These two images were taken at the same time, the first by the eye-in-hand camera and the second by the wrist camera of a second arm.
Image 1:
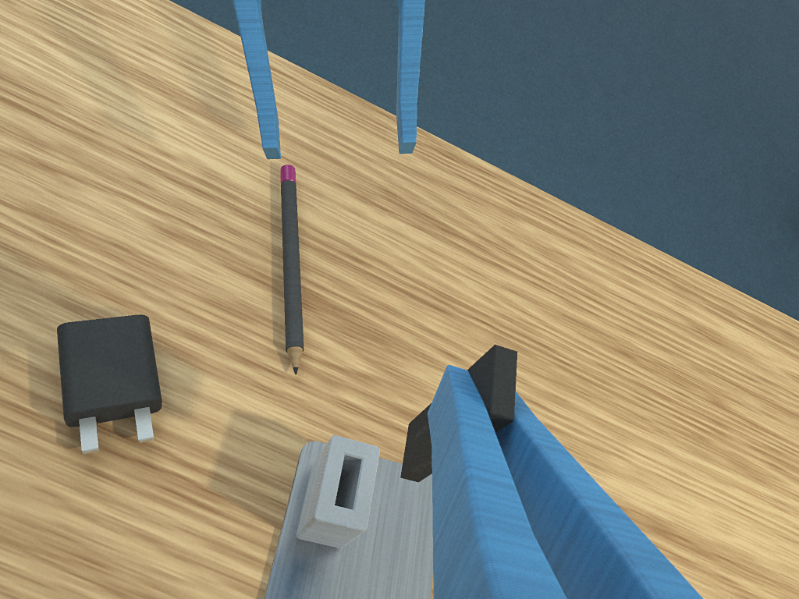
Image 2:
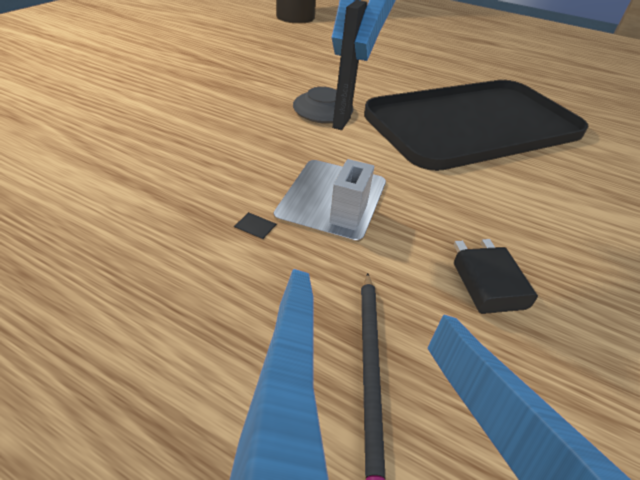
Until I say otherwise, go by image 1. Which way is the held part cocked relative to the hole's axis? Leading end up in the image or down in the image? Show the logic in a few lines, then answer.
Leading end at (413, 452)
50 mm back along its center line: (468, 409)
If it were straight, that would be at (469, 401)
The difference has a component of 7.8 px down in the image
At about 3.03 px/mm, that's 7.8 / 3.03 = 2.6 mm
Its rear end leans asin(2.6 / 50) = 3° that way, so its leading end points up in the image
Answer: Up
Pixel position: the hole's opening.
(349, 481)
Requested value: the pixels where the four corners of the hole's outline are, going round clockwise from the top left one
(345, 454), (362, 458), (353, 509), (335, 504)
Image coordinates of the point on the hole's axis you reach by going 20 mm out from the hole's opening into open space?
(362, 467)
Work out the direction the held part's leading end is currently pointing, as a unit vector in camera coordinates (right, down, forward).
[-0.32, 0.48, 0.82]
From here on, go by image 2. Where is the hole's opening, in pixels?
(354, 174)
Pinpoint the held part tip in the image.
(341, 123)
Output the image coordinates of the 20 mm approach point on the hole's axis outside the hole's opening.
(358, 151)
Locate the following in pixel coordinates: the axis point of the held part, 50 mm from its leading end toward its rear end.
(351, 47)
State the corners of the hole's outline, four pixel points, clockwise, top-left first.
(353, 165), (363, 167), (355, 183), (345, 180)
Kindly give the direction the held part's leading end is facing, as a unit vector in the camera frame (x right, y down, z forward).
[-0.09, 0.76, 0.65]
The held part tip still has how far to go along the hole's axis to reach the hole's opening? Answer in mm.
40.0 mm
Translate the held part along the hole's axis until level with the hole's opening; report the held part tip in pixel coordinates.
(336, 171)
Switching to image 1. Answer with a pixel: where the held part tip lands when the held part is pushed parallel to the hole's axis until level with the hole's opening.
(380, 481)
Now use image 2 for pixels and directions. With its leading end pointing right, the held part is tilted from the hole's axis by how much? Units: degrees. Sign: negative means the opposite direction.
-1
